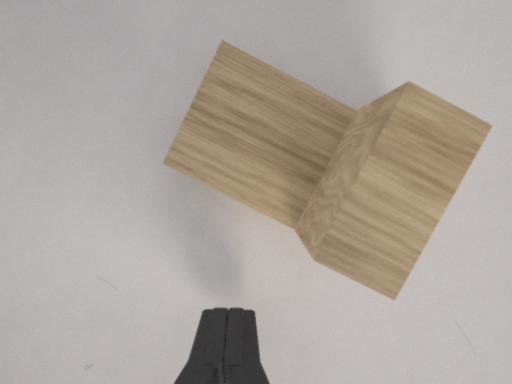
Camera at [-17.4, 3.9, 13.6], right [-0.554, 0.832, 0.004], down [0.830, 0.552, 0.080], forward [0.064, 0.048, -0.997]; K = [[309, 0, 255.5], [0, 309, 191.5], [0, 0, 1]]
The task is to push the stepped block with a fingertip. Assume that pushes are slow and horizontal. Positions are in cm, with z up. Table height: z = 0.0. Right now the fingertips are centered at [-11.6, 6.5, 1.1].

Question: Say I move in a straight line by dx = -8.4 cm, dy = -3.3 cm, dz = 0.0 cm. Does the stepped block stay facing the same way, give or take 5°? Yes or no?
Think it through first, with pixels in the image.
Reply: The push goes from [229, 319] to [274, 105].
In the image, it goes mostly up.
The center of mass is at [322, 167]. Projected to the push's height, it's at [317, 167].
The push's line passes left of the center of mass.
Pushing up, left of the center of mass, turns it clockwise.
Answer: No

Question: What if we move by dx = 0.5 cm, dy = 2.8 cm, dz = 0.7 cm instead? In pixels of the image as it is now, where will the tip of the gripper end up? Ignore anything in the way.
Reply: [279, 376]

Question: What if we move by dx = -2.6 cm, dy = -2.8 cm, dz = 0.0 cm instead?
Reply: [206, 233]
